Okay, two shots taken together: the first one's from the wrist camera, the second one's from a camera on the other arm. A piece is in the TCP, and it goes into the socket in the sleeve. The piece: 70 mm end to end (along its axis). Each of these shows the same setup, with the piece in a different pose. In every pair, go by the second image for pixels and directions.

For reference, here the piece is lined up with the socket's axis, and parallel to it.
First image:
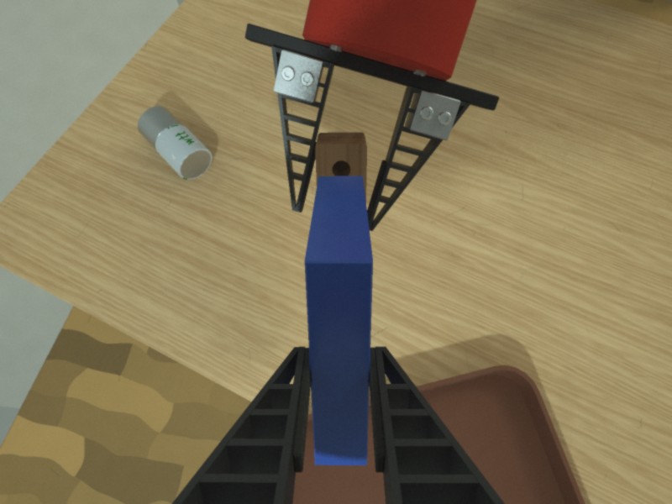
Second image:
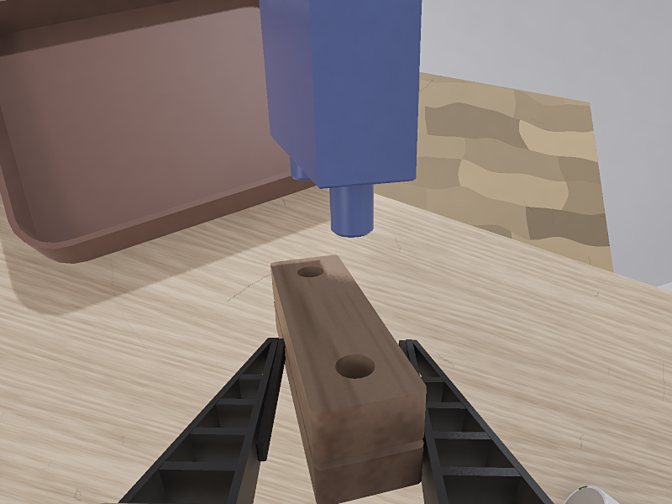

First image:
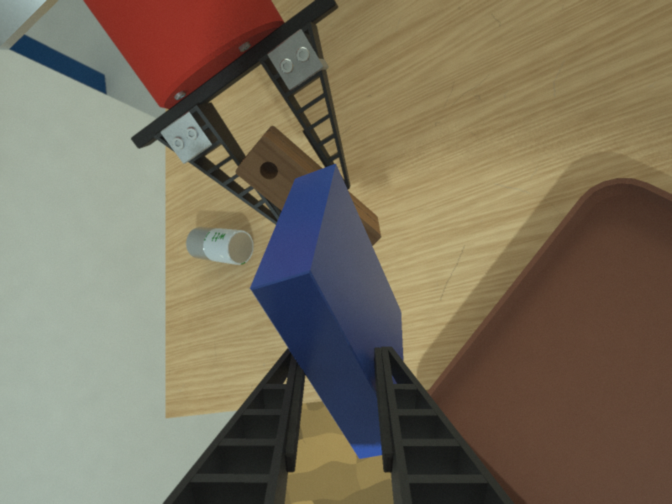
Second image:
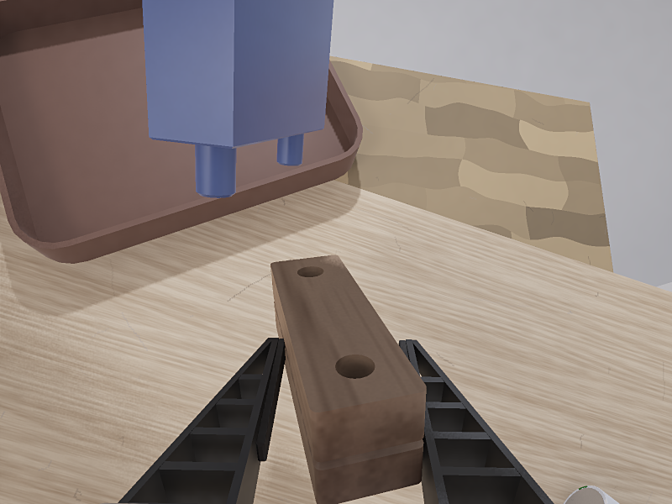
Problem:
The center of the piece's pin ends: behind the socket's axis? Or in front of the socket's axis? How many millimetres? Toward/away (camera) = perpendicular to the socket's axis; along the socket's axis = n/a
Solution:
12.4 mm behind

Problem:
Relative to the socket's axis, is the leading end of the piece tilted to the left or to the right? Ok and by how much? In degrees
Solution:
7° left

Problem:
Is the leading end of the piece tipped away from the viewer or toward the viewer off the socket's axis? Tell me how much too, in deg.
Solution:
2° toward

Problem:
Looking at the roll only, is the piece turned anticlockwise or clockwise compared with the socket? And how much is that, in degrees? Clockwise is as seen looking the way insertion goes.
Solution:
25° clockwise

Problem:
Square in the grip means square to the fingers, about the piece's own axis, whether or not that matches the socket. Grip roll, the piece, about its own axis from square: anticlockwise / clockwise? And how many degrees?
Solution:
22° anticlockwise
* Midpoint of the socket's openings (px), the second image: (328, 309)
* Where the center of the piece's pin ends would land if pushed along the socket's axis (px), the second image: (271, 291)

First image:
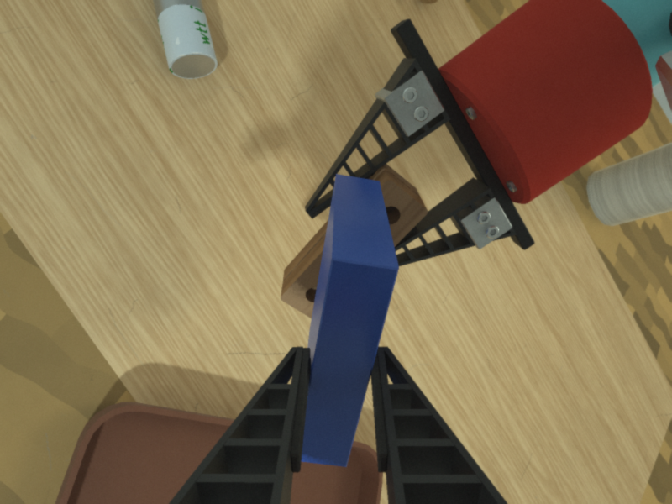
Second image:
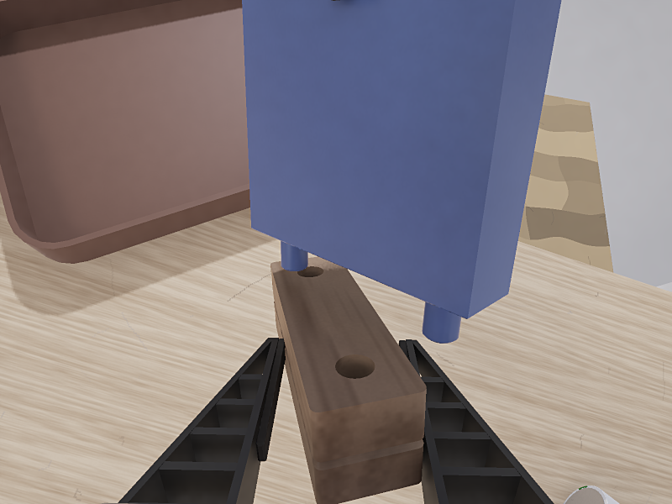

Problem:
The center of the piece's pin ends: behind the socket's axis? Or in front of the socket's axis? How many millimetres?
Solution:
0.3 mm in front

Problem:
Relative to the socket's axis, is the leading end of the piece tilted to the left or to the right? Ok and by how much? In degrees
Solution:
3° left

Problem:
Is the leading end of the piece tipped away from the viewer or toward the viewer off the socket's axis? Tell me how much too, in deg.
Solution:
1° toward

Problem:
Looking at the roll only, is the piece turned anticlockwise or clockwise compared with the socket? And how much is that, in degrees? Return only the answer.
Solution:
30° anticlockwise

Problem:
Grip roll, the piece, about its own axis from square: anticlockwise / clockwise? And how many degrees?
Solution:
10° clockwise
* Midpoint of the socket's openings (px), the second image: (328, 309)
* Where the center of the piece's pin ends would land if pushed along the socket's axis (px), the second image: (356, 309)

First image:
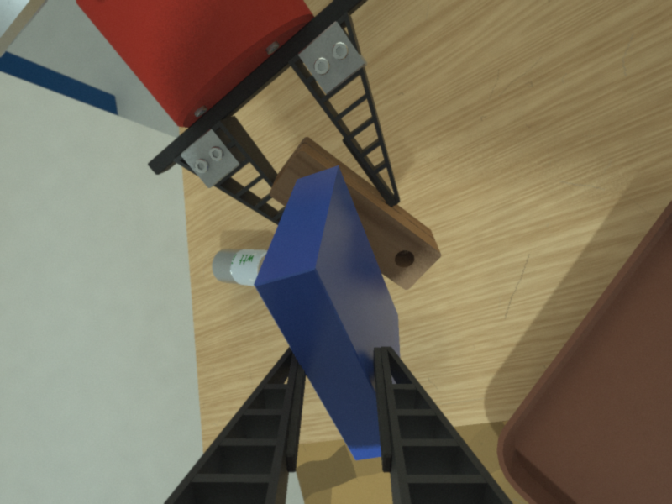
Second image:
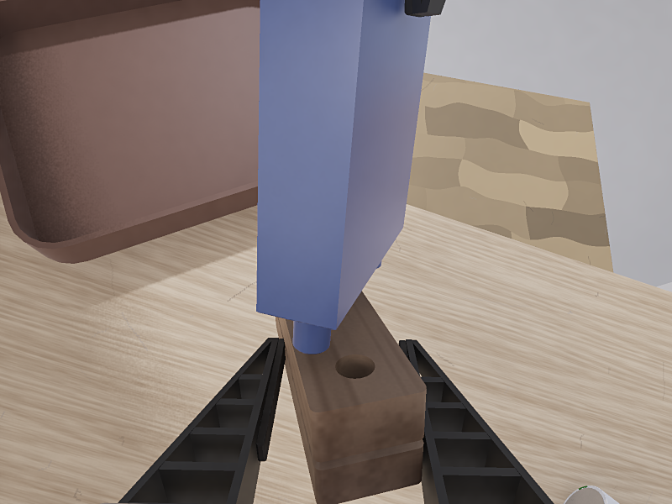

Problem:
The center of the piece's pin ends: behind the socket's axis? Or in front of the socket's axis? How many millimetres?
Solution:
2.5 mm behind

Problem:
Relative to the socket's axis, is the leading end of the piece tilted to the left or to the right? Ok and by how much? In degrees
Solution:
6° left

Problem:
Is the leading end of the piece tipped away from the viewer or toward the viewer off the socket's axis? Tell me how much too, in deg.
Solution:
1° toward

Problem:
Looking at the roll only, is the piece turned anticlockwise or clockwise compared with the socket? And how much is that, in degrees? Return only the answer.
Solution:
32° clockwise

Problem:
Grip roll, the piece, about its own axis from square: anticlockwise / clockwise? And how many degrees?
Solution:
20° anticlockwise
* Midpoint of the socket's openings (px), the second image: (328, 309)
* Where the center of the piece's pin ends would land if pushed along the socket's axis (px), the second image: (345, 304)

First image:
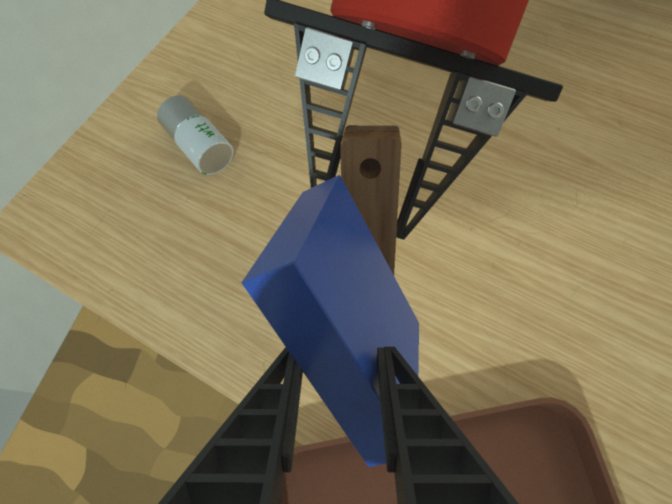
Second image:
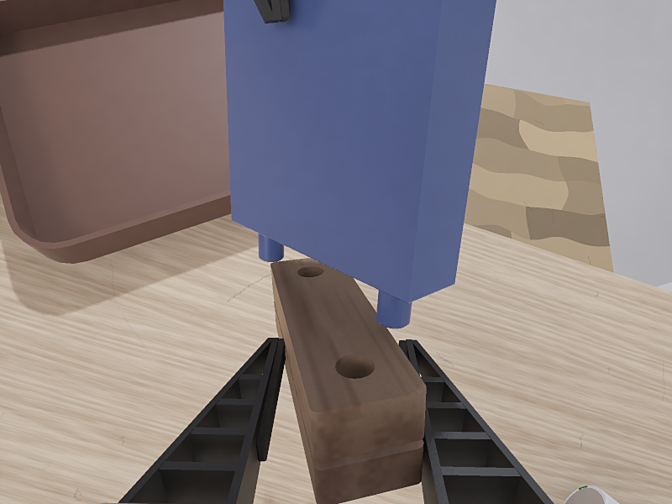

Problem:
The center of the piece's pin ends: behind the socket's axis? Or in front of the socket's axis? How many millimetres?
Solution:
6.9 mm behind

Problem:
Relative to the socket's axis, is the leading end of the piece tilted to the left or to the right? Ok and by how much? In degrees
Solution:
4° left

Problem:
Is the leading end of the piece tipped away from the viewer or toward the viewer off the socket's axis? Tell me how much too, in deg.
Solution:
1° toward

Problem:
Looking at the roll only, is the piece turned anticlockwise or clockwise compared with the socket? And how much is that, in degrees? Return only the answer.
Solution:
28° anticlockwise

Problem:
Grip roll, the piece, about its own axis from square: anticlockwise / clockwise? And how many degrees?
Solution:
28° anticlockwise
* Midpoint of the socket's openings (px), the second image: (328, 309)
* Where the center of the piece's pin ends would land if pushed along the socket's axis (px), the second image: (323, 296)
